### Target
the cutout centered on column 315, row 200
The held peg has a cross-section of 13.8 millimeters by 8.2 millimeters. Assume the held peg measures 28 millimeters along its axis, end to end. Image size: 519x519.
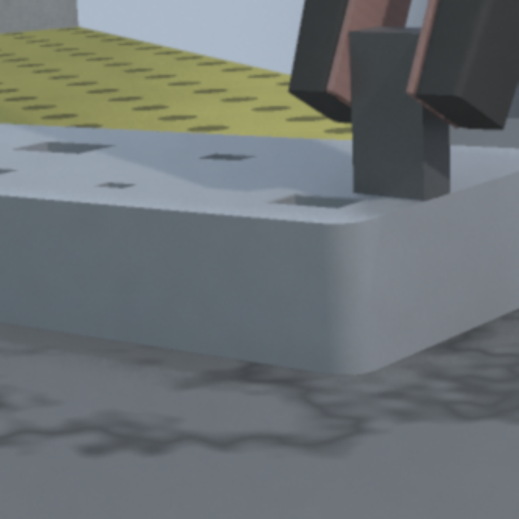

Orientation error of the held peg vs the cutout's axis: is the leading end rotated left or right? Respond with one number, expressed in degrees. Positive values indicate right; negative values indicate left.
-1

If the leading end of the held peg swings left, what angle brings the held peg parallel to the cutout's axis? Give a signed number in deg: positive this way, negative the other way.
-1

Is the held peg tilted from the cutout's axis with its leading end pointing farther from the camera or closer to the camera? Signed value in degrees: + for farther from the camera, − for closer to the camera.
1

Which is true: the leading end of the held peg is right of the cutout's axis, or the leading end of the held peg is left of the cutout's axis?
Right

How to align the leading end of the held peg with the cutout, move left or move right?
Left

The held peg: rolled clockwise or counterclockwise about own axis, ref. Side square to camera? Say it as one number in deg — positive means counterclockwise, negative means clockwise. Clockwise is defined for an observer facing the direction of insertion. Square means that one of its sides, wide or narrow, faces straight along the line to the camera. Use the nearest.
-33
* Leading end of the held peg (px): [401, 192]
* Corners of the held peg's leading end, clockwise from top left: [353, 193], [380, 185], [450, 192], [424, 200]
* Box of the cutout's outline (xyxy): [264, 193, 366, 208]
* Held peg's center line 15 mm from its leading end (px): [399, 105]
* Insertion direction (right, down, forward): [0.07, 0.99, 0.13]
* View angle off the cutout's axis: 80 degrees
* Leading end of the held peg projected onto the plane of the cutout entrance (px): [401, 194]
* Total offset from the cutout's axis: 14.6 mm
